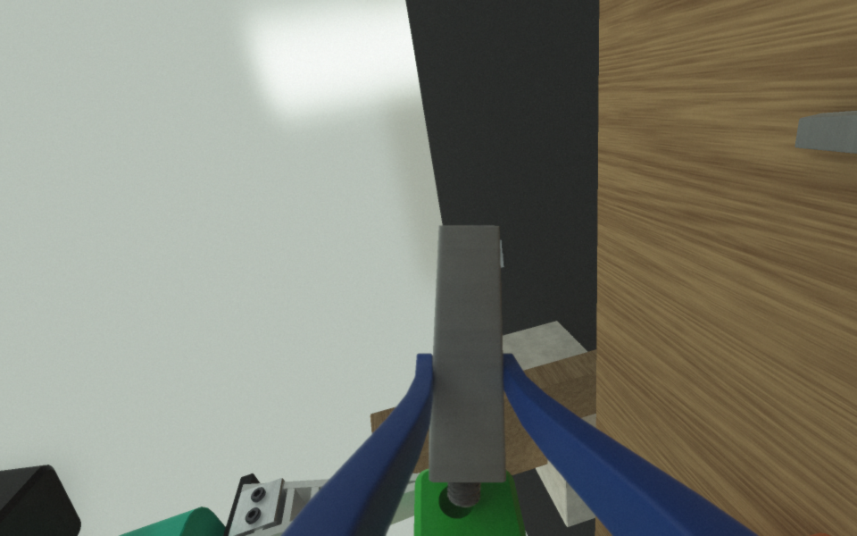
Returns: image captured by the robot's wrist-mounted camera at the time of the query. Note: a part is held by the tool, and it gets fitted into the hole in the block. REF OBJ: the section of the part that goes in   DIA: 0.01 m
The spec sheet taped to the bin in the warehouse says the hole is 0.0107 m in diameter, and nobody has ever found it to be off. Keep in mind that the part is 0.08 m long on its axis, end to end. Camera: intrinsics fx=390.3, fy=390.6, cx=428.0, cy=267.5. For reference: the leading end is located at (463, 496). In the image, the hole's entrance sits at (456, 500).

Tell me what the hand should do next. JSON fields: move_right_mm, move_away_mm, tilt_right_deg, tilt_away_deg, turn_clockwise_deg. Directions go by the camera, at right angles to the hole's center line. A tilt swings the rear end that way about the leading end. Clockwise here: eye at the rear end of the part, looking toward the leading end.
{"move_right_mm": -2.3, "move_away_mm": -0.4, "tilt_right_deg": 0, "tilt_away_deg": -19, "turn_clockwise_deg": 0}
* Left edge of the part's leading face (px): (447, 495)
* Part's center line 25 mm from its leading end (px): (464, 417)
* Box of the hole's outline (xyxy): [438, 484, 474, 518]
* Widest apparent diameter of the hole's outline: 36 px
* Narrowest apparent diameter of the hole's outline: 34 px
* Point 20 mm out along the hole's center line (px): (456, 454)
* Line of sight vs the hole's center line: 33.1°
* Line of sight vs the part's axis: 52.7°
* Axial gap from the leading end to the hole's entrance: 0.0016 m
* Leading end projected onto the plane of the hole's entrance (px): (463, 499)
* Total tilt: 19.0°
